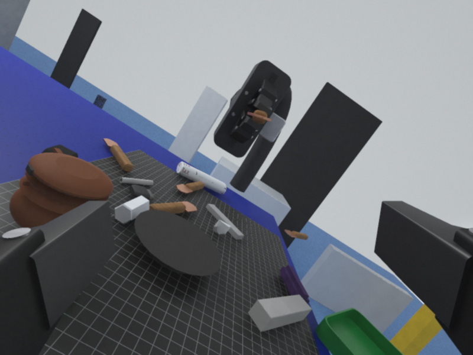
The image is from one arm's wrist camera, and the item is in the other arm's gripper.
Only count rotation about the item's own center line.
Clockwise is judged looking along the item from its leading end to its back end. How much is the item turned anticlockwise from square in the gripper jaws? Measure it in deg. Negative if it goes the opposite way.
15
